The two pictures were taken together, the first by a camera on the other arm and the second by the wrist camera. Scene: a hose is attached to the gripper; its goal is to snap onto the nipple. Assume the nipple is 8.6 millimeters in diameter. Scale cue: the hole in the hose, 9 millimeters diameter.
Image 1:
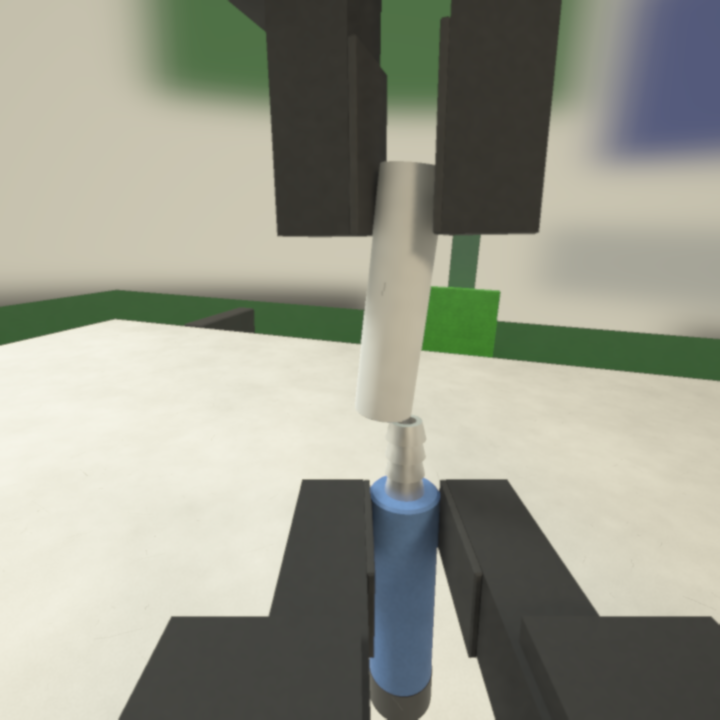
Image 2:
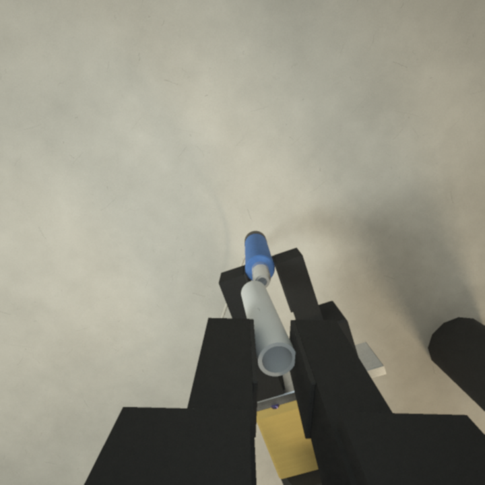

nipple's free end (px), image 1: [406, 420]
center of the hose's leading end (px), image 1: [383, 410]
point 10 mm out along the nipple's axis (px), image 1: [407, 374]
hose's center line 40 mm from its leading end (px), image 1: [409, 198]
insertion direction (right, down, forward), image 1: [0.01, 0.97, 0.25]
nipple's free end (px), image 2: [262, 281]
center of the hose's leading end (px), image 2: [253, 292]
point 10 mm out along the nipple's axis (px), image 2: [263, 291]
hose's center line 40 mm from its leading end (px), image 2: [273, 348]
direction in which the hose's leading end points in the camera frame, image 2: [-0.11, -0.24, 0.96]
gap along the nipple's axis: 3.2 mm
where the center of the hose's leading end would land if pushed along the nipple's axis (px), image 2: [253, 289]
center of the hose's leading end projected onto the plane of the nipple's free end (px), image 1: [382, 424]
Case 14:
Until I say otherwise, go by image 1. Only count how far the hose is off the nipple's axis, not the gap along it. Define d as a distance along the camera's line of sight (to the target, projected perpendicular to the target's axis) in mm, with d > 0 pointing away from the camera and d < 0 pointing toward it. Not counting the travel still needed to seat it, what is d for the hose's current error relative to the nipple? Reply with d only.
-2.6
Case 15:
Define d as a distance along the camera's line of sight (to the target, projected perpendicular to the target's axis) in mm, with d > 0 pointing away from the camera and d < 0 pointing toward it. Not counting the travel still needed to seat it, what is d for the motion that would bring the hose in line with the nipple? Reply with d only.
2.6
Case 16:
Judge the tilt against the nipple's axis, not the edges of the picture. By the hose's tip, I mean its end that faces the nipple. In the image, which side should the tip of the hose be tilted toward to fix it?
Right
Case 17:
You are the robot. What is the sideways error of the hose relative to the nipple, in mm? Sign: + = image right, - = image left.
-4.7 mm
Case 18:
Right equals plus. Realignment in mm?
4.7 mm
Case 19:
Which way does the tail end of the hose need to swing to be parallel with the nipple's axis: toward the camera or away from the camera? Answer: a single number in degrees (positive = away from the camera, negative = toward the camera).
2
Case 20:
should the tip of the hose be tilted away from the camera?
no
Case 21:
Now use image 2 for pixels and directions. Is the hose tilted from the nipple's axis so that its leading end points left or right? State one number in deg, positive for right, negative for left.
-6
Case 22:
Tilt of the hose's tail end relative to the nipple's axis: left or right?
right
